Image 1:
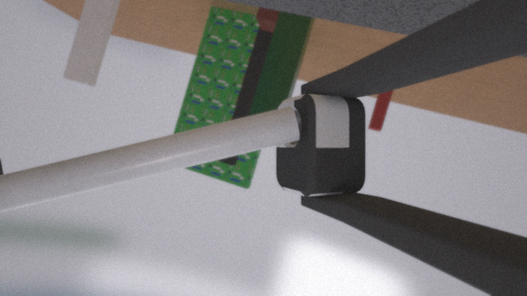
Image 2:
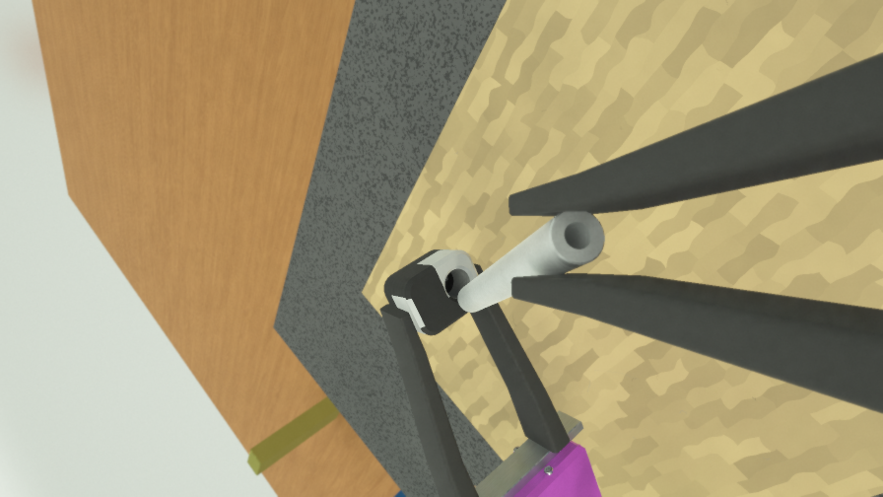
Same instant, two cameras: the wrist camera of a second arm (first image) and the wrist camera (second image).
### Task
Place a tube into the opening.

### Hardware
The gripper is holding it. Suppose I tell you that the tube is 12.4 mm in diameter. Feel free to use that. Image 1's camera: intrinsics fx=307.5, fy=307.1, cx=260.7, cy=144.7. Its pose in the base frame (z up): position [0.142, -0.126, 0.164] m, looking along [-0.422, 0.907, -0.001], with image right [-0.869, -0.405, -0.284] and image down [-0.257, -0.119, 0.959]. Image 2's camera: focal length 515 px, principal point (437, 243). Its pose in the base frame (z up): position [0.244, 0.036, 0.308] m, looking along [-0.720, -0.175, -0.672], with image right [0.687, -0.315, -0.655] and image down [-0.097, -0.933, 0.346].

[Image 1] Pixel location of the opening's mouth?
(290, 127)

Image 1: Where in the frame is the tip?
(294, 123)

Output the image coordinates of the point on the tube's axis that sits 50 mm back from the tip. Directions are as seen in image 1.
(155, 156)

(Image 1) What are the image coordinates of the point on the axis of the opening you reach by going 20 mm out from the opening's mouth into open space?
(240, 126)

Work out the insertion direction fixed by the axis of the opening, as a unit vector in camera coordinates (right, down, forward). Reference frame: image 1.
[0.91, 0.00, 0.41]

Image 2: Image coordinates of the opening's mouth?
(459, 283)

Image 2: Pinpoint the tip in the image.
(471, 298)

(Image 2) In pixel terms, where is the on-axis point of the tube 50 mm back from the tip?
(497, 283)

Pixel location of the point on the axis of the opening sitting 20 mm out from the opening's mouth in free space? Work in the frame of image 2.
(485, 287)

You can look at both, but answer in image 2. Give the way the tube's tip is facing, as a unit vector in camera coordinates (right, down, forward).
[-0.12, 0.21, 0.97]

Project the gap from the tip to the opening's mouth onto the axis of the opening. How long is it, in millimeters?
3 mm

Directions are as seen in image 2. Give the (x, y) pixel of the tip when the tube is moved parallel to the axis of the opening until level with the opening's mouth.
(468, 297)

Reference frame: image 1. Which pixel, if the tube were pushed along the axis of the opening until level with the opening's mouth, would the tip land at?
(301, 123)

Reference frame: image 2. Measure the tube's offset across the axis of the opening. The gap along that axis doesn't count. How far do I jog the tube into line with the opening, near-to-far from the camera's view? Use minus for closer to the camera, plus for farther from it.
-6 mm

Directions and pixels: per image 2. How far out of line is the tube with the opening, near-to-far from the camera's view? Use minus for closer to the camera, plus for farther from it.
+6 mm

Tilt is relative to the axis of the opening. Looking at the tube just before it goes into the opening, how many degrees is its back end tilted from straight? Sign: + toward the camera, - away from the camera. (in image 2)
+24.1°

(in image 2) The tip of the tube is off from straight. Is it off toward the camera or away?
away

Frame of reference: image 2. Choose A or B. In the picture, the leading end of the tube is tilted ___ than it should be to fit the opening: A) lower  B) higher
A

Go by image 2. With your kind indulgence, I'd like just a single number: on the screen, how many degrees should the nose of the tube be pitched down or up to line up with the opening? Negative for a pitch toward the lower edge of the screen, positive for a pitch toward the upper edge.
+8.3°

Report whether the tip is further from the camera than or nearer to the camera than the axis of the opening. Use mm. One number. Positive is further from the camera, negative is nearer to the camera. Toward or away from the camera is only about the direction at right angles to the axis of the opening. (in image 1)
-8

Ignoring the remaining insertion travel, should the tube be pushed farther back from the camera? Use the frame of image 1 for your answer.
Yes.

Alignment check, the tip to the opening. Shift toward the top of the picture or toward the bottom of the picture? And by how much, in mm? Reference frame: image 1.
Down, 2 mm
